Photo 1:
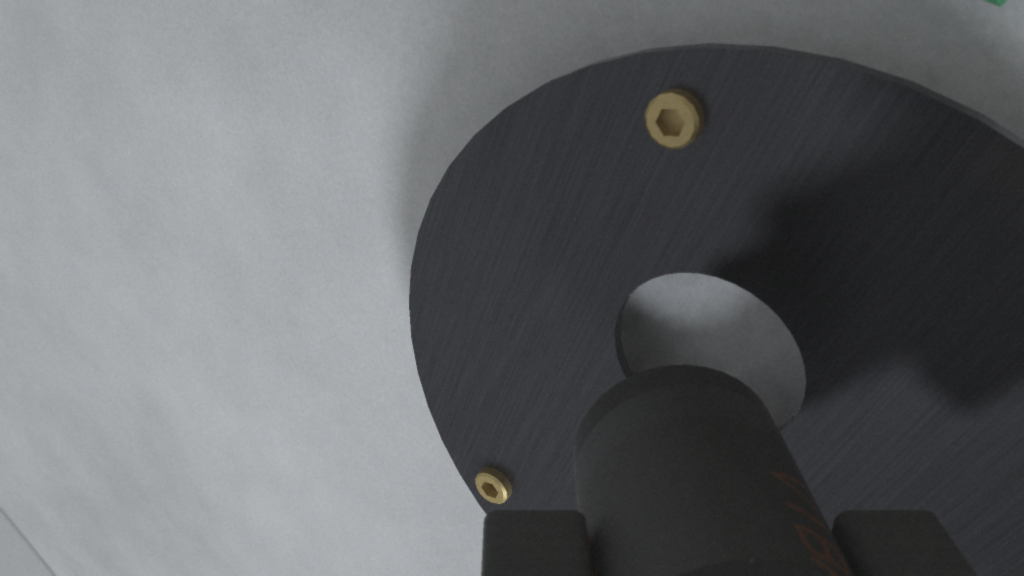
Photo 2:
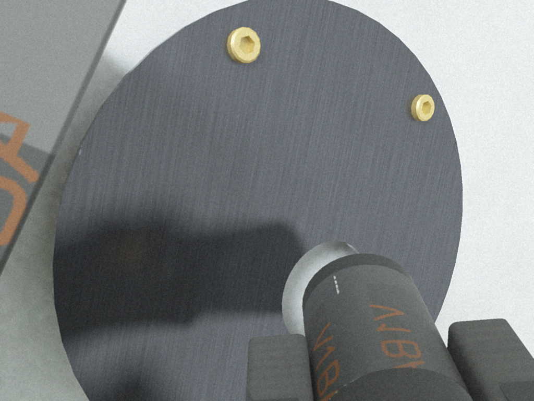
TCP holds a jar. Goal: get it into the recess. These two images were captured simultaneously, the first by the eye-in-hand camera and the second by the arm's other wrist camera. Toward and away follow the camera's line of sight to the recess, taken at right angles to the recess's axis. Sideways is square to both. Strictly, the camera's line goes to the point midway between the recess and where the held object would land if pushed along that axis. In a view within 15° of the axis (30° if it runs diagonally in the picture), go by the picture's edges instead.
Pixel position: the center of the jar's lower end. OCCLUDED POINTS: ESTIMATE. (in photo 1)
[671, 444]

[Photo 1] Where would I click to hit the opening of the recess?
[704, 362]

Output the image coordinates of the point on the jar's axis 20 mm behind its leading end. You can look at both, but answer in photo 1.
[705, 557]

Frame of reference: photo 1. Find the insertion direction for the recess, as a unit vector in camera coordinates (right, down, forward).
[0.54, -0.46, 0.71]

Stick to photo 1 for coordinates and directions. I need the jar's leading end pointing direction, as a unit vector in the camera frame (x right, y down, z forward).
[0.00, -0.40, 0.92]

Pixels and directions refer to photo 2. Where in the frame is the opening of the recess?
[327, 294]

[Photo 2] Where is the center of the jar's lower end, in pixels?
[357, 298]

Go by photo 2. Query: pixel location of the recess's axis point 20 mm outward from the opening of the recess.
[388, 325]

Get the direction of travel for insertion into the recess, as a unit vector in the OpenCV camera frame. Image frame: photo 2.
[-0.52, -0.16, 0.84]

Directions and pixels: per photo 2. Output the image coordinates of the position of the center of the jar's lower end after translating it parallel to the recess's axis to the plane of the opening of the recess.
[322, 280]

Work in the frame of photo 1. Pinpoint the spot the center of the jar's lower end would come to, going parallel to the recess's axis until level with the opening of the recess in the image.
[710, 388]

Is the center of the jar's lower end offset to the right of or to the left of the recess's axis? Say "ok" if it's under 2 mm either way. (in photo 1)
right

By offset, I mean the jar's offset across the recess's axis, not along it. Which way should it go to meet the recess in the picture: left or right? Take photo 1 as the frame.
Left

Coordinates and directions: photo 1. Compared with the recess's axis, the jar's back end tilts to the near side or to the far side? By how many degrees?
near side, 22 deg

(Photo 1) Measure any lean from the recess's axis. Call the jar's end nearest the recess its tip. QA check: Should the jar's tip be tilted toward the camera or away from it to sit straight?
The tip should be tilted 22° toward the camera.

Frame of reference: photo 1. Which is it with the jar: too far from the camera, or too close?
Too far from the camera, 3.2 mm.

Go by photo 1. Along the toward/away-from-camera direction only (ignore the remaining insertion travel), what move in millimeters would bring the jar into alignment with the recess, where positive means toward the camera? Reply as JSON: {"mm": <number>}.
{"mm": 3.2}

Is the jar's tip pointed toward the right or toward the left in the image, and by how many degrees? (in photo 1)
Toward the left, 26°
